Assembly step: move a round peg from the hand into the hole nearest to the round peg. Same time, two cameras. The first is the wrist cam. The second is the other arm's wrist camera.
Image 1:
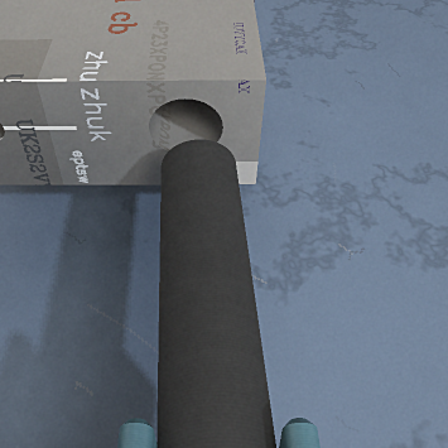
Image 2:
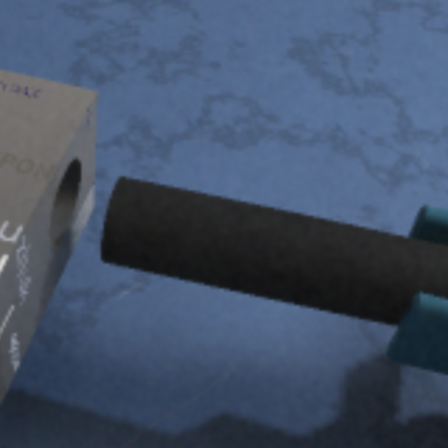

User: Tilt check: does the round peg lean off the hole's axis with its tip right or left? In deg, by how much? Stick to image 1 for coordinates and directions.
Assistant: 2 degrees left

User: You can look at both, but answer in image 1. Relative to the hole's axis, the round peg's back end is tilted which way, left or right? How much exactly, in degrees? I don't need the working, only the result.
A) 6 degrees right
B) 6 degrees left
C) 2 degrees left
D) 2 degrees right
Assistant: D

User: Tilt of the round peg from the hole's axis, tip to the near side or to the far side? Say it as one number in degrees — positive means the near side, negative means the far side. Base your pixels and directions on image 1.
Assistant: -2

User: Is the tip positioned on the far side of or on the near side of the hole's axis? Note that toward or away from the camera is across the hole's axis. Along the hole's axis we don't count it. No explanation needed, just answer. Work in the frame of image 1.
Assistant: Far side

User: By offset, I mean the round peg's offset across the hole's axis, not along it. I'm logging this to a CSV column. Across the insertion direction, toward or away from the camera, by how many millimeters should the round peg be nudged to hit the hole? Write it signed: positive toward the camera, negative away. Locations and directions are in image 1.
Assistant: 5

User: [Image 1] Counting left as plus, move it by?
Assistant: 4 mm

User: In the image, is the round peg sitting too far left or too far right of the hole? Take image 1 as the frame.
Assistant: Right
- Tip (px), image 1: [198, 168]
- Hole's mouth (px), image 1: [186, 128]
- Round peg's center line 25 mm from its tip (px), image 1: [203, 241]
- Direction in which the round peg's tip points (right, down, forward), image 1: [-0.02, -0.65, 0.76]
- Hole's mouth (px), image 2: [66, 202]
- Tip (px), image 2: [112, 219]
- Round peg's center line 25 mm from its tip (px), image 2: [219, 242]
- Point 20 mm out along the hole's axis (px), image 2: [151, 225]
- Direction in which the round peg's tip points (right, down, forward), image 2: [-0.96, -0.21, 0.20]
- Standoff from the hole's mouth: 10 mm
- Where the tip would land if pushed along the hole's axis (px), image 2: [71, 208]
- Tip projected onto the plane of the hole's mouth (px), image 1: [198, 142]

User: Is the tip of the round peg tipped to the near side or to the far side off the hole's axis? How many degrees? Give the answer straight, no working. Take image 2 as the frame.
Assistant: 0 degrees
